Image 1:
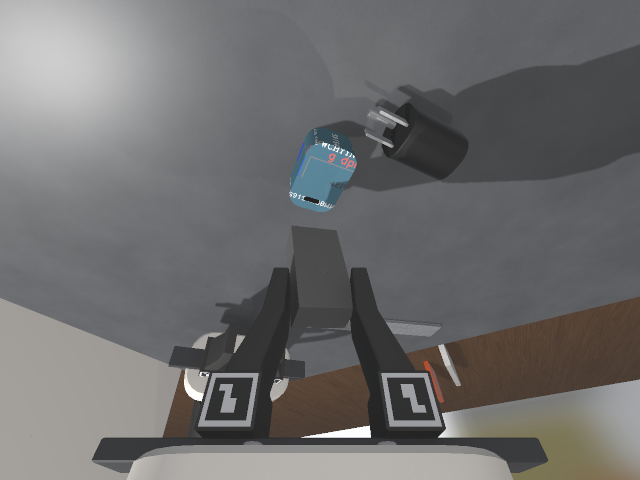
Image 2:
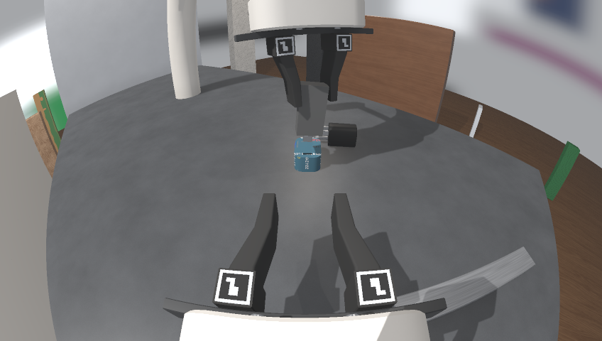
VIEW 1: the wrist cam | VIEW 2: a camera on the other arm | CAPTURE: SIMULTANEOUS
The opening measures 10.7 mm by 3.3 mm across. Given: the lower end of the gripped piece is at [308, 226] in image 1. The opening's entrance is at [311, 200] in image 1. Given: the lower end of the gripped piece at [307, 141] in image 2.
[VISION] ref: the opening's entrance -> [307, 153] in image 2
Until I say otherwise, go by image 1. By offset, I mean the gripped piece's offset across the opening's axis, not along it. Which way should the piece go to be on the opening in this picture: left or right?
right
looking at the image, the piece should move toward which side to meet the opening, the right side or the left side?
the right side
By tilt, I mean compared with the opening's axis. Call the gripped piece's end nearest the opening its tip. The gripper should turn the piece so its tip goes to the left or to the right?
So the tip goes to the right.
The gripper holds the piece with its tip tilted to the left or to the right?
The tip is tilted to the left.
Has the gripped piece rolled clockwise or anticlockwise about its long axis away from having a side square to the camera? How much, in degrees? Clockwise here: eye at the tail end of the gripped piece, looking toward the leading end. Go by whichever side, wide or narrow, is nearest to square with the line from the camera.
20.3° clockwise
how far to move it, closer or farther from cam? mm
closer, 5 mm
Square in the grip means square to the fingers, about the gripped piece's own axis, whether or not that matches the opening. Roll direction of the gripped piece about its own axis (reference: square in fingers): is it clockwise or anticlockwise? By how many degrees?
15.1° clockwise
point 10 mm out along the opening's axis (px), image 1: [312, 210]
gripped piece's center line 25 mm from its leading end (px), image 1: [313, 257]
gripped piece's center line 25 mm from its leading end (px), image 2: [309, 119]
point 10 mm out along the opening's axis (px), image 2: [307, 146]
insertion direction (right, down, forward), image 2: [-0.01, 0.81, 0.59]
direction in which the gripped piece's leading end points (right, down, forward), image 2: [-0.09, 0.83, 0.56]
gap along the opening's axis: 19 mm
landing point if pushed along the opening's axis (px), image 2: [307, 156]
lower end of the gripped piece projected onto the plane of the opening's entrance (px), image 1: [308, 206]
